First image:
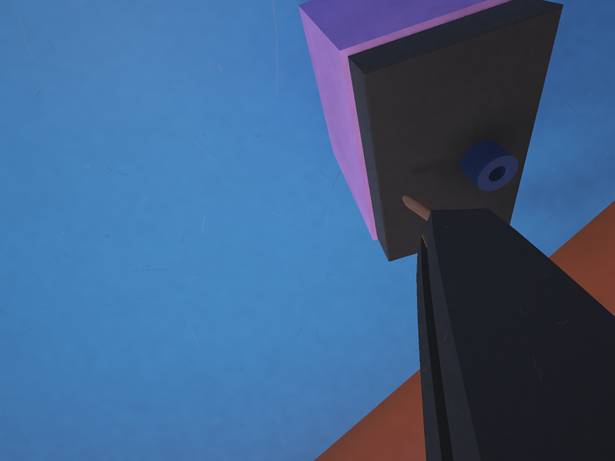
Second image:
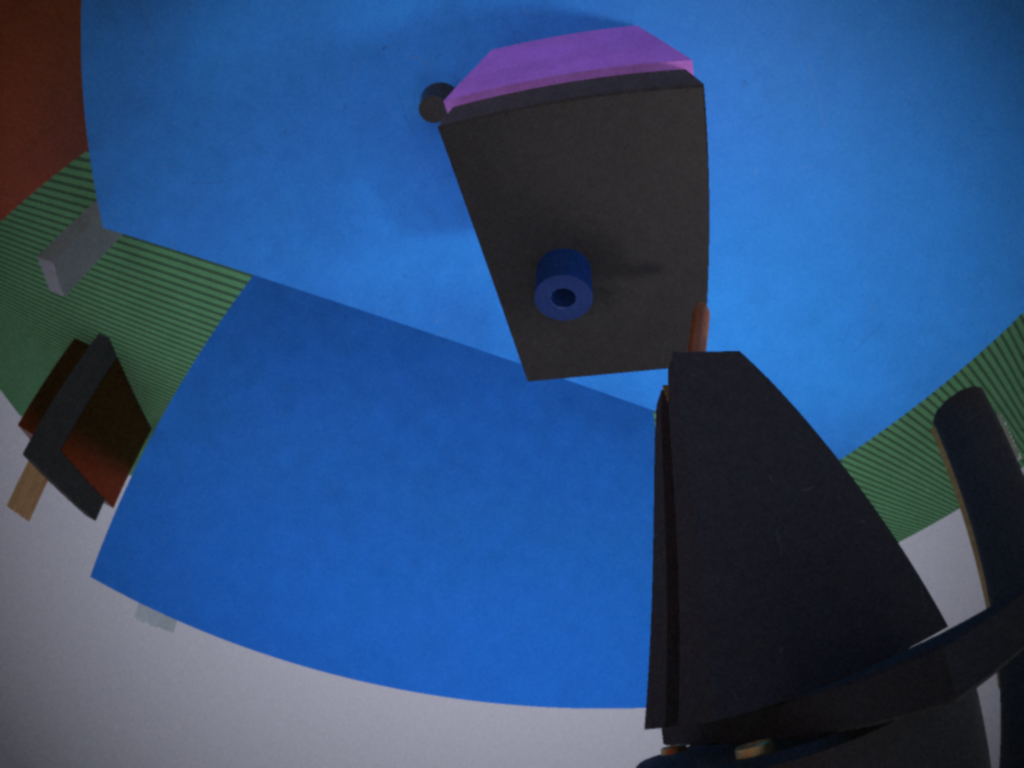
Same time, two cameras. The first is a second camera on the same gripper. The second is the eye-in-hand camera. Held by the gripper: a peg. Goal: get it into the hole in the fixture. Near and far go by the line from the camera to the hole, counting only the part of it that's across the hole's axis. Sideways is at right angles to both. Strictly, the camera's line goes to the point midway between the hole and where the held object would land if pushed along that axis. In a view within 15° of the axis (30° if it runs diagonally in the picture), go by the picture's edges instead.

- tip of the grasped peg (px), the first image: (405, 197)
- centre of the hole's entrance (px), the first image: (497, 174)
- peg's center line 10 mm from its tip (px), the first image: (422, 209)
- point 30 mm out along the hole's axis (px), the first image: (550, 222)
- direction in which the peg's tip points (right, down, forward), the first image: [-0.42, -0.52, 0.75]
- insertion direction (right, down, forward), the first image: [-0.17, -0.67, 0.72]
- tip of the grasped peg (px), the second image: (702, 306)
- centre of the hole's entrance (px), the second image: (563, 298)
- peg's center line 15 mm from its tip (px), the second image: (697, 345)
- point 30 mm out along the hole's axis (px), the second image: (561, 380)
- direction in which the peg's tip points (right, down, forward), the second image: [0.35, -0.79, 0.50]
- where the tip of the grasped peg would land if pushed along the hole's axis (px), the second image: (700, 299)
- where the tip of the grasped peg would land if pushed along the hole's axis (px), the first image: (402, 193)
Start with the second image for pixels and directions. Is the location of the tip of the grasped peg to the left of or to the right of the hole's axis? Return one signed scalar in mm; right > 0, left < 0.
38.4
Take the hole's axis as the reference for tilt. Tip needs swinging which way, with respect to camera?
Away from the camera.
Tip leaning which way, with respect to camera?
Toward the camera.
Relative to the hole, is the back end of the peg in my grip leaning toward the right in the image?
No
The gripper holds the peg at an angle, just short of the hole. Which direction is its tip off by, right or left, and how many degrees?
Right, 16 degrees
